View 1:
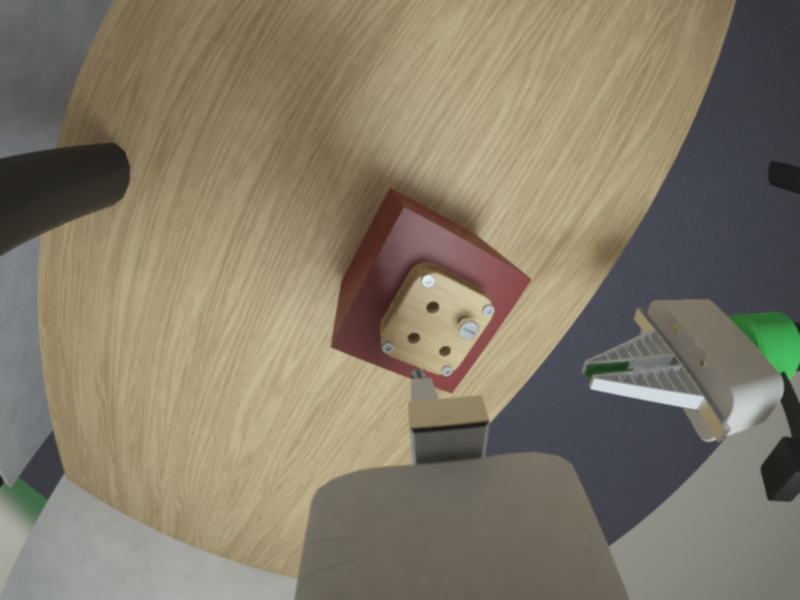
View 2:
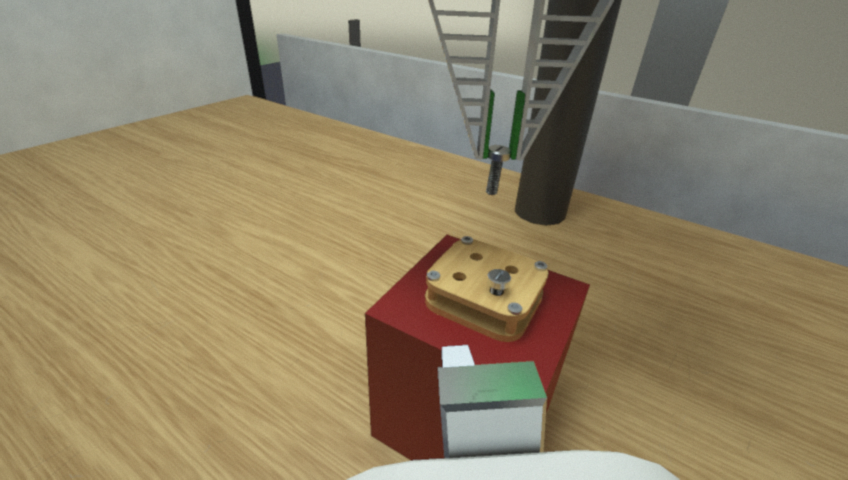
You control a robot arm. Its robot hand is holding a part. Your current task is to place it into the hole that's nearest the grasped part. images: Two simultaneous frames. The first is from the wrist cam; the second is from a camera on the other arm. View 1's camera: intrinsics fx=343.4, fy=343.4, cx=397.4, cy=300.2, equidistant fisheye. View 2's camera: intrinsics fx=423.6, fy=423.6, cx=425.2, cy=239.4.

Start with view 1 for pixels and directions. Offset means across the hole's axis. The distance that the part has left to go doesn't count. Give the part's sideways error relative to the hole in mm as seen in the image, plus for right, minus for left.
-3 mm
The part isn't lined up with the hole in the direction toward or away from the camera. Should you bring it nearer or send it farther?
Farther
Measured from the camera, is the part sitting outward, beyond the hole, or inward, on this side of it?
Inward
